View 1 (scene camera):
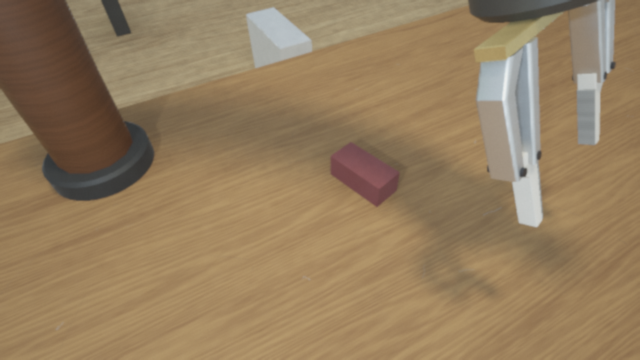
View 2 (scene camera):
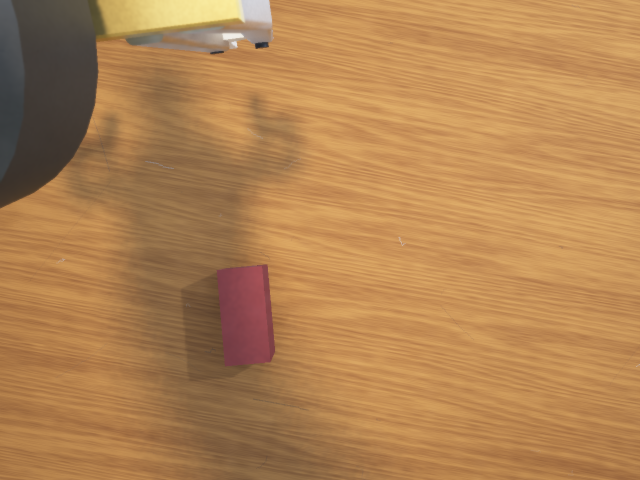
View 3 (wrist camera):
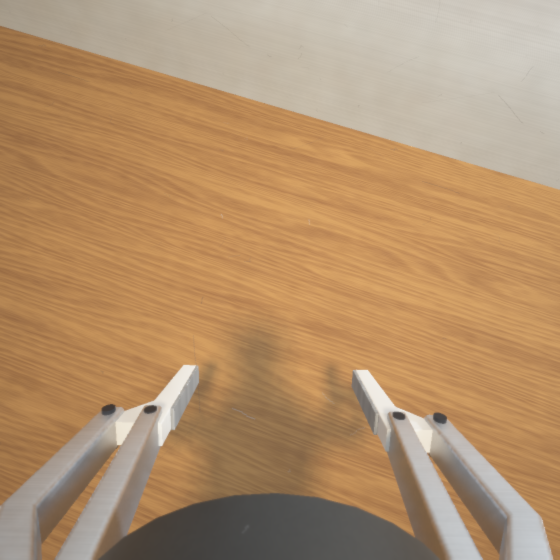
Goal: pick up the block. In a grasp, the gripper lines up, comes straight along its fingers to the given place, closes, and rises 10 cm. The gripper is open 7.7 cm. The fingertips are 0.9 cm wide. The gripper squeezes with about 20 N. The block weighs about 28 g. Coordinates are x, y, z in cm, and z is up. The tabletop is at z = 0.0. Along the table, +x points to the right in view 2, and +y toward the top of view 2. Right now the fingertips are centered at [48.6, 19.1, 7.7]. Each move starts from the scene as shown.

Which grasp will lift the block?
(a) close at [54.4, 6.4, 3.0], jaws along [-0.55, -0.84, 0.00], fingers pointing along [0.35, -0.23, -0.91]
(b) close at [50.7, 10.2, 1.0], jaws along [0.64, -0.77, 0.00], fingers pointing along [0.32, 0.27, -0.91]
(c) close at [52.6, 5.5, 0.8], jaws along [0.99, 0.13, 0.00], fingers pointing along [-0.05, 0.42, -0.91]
(c)

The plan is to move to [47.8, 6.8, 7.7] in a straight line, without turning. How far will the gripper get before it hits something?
All the way

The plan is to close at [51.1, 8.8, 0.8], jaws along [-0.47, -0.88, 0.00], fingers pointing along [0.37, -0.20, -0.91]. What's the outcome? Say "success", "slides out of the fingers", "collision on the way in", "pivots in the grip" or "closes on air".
slides out of the fingers

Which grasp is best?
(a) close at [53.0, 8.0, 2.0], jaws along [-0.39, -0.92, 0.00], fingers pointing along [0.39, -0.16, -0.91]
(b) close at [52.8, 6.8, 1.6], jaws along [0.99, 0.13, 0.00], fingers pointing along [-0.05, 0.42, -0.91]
(b)

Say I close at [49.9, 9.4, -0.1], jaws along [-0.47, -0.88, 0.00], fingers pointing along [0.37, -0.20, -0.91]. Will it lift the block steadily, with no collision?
No.

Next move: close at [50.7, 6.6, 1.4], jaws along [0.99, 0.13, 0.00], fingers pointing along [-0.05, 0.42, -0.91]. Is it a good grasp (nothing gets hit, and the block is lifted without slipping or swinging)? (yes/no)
yes

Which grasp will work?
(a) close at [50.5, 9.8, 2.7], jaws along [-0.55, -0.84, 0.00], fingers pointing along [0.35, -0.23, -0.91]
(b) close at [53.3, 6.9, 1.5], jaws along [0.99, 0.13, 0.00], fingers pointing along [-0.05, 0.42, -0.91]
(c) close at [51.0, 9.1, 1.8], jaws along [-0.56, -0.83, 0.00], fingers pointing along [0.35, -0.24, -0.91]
(b)

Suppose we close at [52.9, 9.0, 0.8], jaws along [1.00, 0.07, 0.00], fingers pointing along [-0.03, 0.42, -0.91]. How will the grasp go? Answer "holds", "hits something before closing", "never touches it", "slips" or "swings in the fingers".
holds

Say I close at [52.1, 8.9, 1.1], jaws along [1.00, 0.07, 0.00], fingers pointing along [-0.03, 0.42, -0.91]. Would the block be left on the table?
No.
